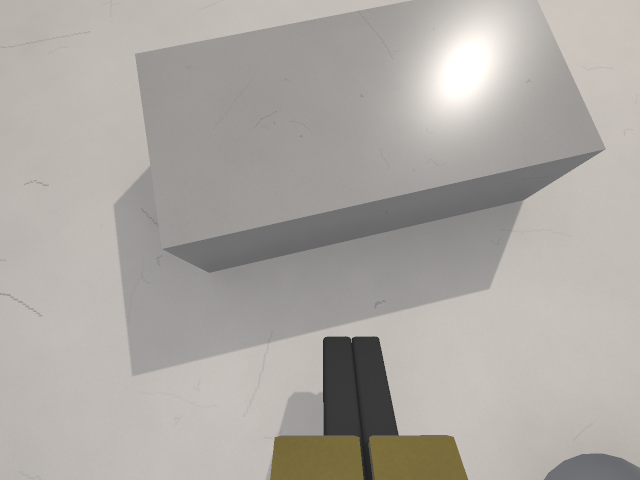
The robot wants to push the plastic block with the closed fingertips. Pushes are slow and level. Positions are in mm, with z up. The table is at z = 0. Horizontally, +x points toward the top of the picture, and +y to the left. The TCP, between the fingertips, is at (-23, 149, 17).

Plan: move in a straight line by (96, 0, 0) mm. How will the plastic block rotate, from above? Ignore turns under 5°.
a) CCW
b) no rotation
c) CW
c

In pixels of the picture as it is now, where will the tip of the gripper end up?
(345, 91)
